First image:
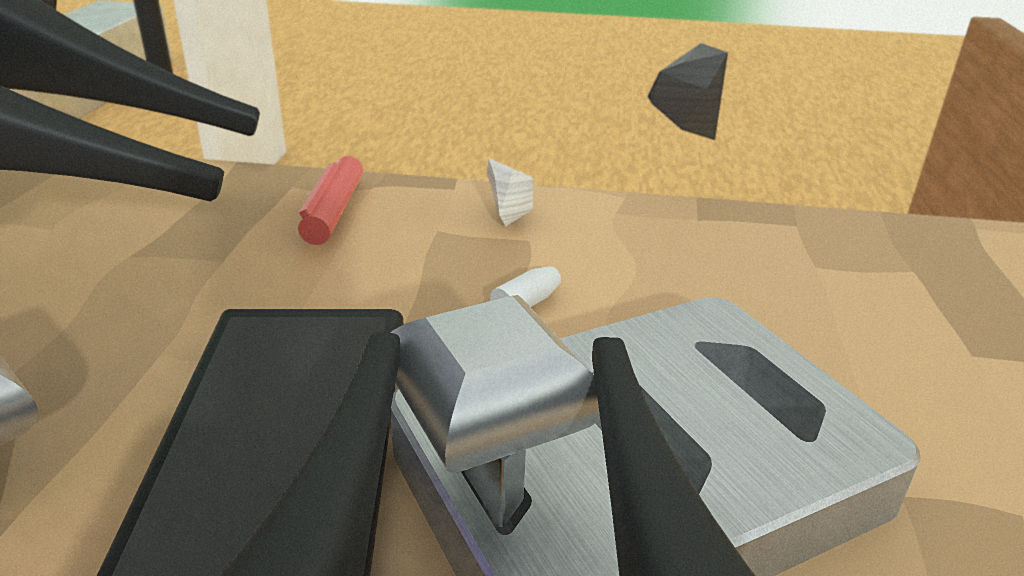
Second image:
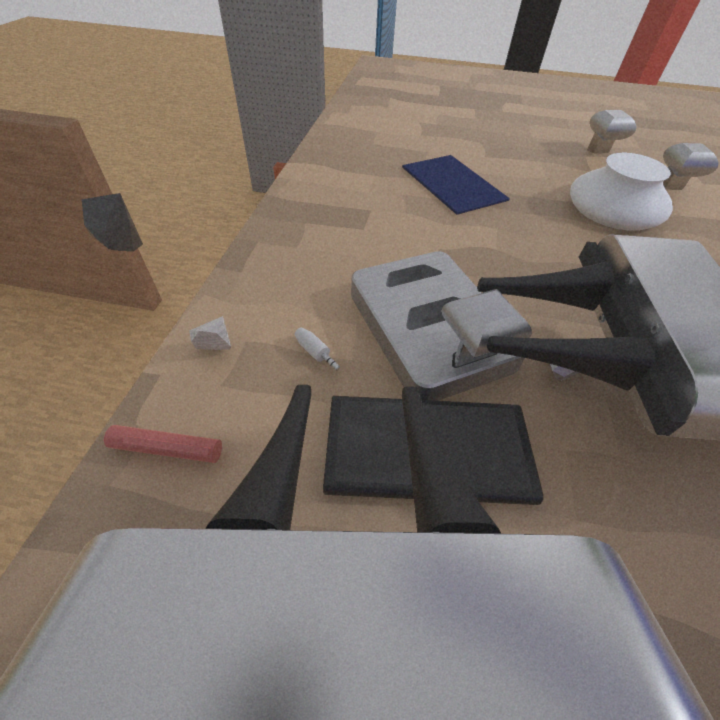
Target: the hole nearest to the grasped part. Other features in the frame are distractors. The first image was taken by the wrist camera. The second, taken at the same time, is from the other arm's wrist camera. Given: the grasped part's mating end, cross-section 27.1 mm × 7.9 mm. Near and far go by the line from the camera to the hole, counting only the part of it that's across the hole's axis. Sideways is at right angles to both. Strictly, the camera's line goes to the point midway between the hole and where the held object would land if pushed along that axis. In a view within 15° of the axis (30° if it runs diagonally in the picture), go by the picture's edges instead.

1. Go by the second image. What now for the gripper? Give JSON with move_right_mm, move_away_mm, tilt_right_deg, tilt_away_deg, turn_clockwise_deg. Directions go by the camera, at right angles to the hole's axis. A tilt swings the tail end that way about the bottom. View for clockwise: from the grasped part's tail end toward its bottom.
{"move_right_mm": -0.4, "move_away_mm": 0.5, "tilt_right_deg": 0, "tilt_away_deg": 0, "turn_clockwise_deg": 0}
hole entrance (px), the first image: [491, 478]
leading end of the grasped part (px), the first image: [488, 478]
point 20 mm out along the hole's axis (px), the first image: [492, 403]
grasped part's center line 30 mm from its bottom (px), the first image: [489, 362]
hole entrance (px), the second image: [471, 354]
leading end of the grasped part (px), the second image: [472, 355]
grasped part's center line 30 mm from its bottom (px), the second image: [487, 316]
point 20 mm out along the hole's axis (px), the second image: [481, 329]
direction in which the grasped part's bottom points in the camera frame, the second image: [-0.04, 0.63, 0.78]
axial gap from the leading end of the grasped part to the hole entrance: 0.1 mm
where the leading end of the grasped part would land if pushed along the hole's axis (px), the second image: [472, 355]
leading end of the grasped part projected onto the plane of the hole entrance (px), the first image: [488, 478]

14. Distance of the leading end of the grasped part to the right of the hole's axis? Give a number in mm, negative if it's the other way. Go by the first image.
-0.6

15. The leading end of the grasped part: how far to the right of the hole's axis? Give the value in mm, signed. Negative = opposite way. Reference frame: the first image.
-0.6
